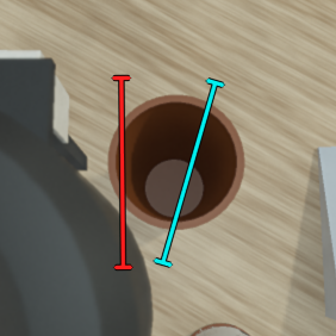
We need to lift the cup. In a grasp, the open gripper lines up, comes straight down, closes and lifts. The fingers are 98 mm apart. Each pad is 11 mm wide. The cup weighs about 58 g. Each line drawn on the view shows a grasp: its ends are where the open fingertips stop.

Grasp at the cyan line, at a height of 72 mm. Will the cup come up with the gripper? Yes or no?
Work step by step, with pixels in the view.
Open fingertips: [162, 262] and [215, 82]
Way in: clear.
The fingers overlap it by 36 mm from their tips.
Width at the pads: 61 mm
Once gripped, the pads press on it head-on.
Weight: about 58 g
Center of mass: [175, 177], 7 mm horizontally from the middle of where it's gripped
The pads can hold that.
Answer: Yes
